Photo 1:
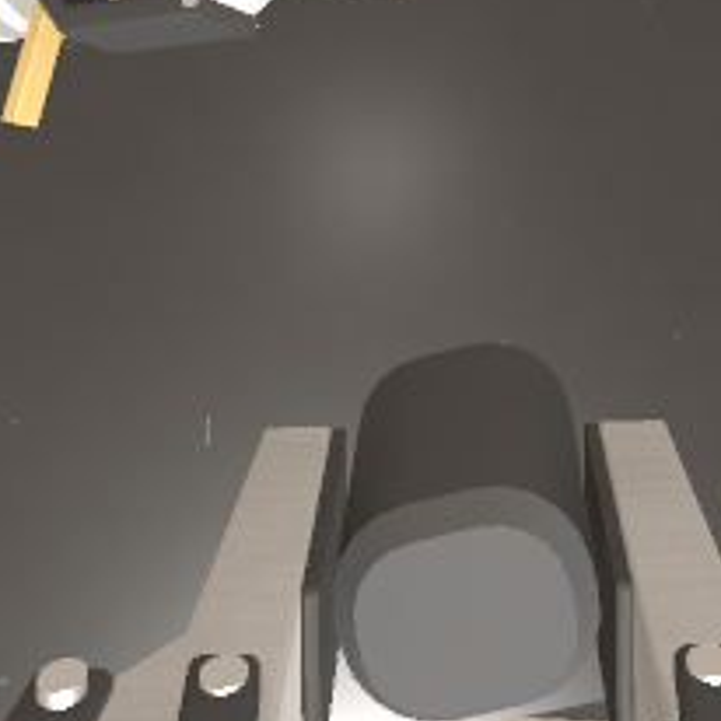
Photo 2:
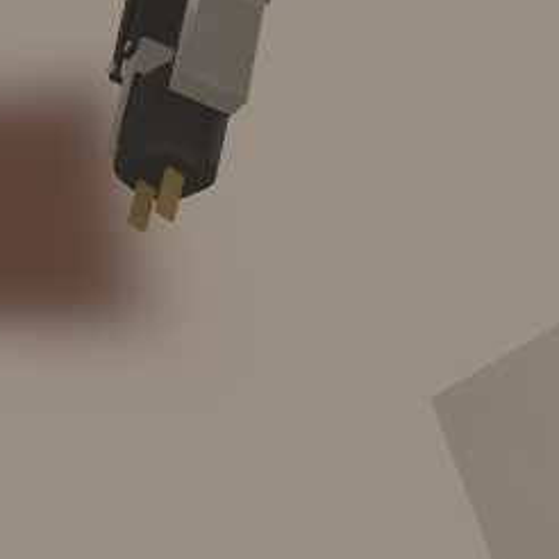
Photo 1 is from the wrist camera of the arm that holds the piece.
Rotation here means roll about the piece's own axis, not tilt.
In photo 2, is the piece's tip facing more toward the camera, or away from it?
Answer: Toward
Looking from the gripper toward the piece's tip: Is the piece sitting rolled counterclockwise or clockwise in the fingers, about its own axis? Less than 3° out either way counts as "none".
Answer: Counterclockwise
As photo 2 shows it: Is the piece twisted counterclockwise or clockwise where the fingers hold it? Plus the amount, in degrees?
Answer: 12.9° clockwise
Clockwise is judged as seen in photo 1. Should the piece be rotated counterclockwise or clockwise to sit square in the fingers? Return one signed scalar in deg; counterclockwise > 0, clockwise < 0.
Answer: -12.9
